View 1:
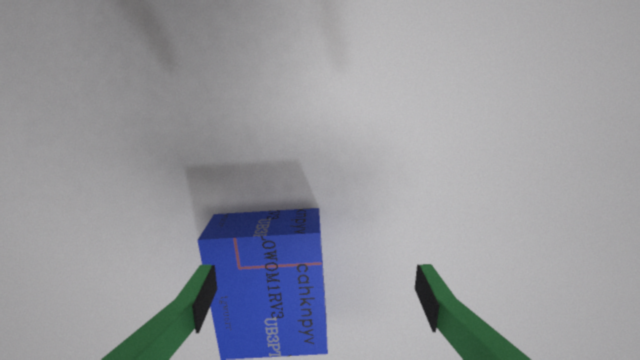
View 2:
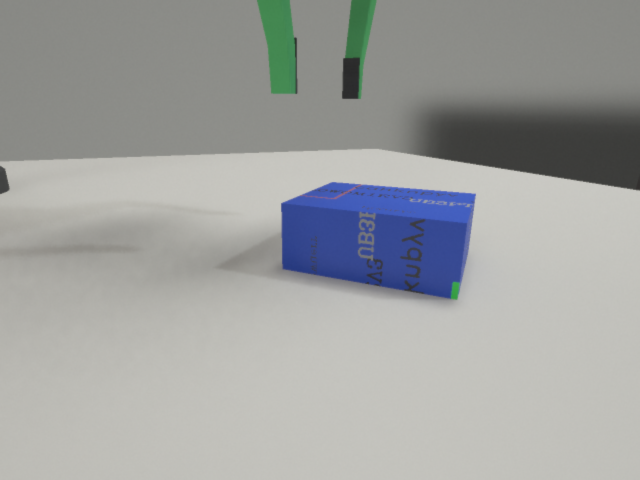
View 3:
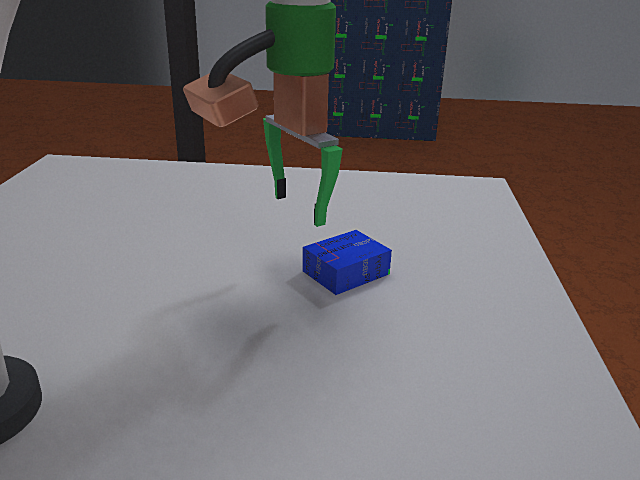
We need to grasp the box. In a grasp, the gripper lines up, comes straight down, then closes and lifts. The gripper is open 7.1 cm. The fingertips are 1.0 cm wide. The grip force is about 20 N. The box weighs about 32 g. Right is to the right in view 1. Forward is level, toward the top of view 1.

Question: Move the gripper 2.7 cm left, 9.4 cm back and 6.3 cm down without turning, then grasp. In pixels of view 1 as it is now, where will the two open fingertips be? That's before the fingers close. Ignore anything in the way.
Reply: (212, 350) and (330, 349)

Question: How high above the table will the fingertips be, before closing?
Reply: 1.1 cm

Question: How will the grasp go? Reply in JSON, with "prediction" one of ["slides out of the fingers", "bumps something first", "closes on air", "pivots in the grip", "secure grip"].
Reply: {"prediction": "closes on air"}
